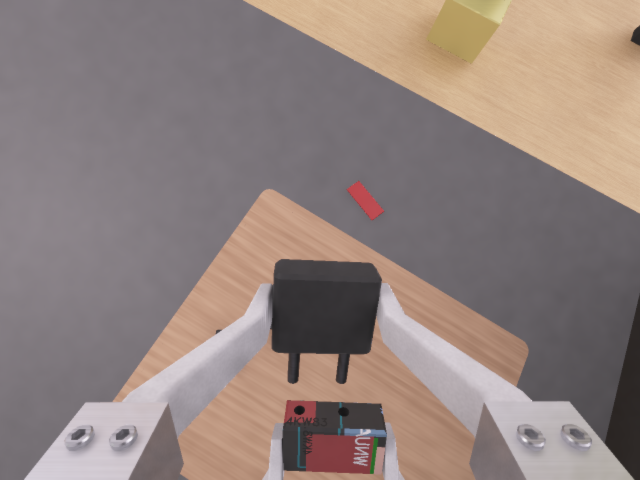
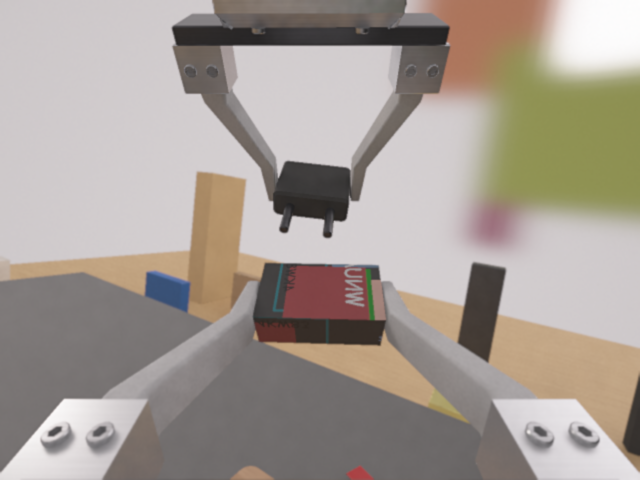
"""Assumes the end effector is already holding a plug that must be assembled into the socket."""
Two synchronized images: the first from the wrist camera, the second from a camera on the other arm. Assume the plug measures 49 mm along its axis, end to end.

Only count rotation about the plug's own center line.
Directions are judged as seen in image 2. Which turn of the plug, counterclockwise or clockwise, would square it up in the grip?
Counterclockwise
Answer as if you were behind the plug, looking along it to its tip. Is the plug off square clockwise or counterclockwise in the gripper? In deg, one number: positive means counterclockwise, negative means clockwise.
+4
